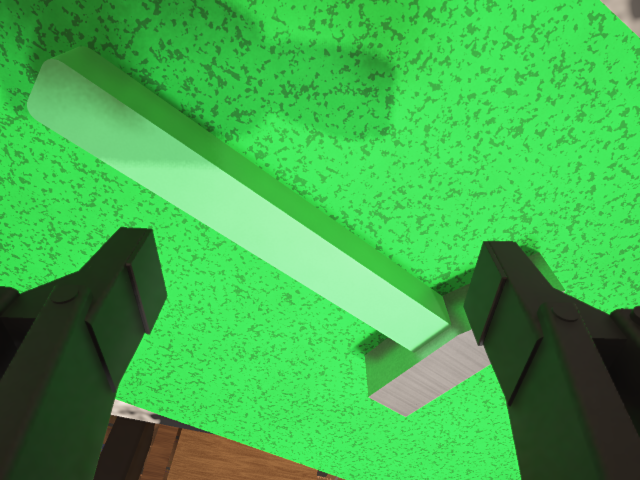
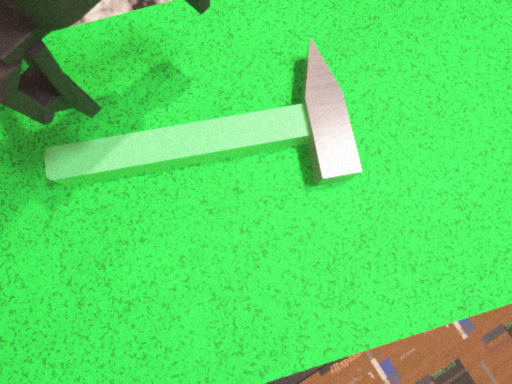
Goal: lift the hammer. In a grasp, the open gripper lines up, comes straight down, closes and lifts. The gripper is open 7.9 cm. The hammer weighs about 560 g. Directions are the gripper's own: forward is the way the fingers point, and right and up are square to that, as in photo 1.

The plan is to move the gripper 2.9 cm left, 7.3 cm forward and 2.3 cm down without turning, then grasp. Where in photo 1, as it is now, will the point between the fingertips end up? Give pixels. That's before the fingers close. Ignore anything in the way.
(252, 201)

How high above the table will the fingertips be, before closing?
0.8 cm

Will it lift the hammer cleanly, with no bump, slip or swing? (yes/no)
no

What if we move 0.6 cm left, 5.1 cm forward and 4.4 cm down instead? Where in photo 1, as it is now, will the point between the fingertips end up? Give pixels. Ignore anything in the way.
(302, 275)

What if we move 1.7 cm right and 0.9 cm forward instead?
(379, 251)

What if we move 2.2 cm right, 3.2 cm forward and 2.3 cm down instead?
(380, 265)

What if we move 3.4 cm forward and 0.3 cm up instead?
(319, 193)

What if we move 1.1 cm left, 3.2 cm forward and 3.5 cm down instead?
(285, 289)

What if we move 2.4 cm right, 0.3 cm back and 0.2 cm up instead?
(412, 274)

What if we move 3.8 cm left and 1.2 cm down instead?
(174, 300)
